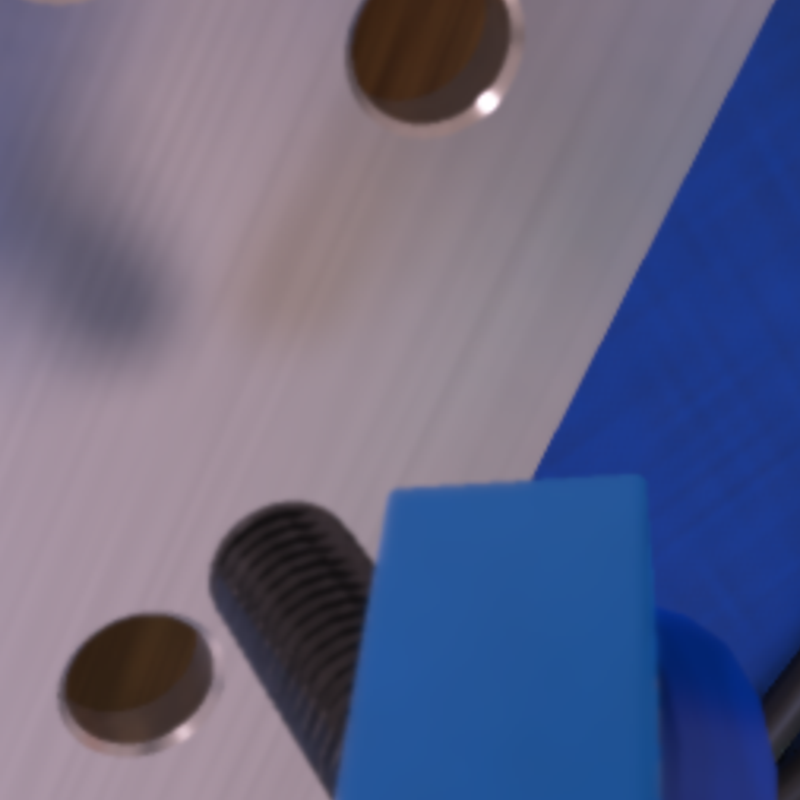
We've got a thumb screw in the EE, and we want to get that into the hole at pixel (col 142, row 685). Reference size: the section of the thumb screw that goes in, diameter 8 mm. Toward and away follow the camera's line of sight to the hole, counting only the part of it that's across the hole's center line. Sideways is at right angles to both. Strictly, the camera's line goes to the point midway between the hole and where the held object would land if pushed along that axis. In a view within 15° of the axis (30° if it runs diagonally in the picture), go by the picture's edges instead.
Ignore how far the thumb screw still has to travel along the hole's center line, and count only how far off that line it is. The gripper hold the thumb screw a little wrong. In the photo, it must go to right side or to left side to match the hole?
Left side
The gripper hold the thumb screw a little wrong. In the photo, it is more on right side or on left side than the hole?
Right side
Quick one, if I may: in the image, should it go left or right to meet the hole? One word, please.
left
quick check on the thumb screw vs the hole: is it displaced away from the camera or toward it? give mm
toward the camera, 13.6 mm
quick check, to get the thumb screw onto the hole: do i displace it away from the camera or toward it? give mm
away from the camera, 13.6 mm
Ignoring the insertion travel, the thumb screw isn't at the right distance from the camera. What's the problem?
It's too close to the camera.
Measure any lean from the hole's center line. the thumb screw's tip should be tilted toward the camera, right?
yes
